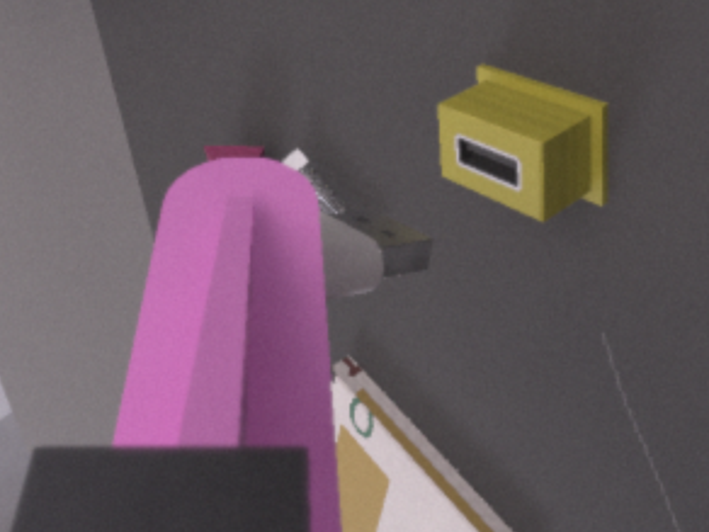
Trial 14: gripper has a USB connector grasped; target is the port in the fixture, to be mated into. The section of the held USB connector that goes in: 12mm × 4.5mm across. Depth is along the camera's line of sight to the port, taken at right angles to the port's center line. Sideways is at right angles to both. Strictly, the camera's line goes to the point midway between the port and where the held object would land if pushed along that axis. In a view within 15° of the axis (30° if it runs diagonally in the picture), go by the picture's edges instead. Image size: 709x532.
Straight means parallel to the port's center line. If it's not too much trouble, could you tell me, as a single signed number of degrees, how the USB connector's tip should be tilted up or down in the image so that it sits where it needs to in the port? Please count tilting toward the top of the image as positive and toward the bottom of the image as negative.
+14°
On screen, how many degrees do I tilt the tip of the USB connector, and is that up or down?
14°, up
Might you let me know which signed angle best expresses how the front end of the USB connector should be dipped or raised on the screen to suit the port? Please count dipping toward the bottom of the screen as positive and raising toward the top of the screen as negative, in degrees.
-14°
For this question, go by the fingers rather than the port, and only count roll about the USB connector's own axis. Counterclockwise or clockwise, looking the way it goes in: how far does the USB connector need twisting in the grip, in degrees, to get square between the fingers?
clockwise, 11 degrees
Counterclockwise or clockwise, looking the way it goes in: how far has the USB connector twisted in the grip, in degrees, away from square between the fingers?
counterclockwise, 11 degrees
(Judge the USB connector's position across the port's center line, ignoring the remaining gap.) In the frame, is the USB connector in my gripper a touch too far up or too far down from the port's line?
down
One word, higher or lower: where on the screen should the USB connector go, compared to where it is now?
higher
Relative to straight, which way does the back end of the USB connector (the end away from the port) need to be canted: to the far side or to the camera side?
Far side
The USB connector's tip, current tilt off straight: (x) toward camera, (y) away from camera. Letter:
y
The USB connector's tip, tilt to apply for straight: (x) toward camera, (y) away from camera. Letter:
x
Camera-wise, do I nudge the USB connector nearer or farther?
farther
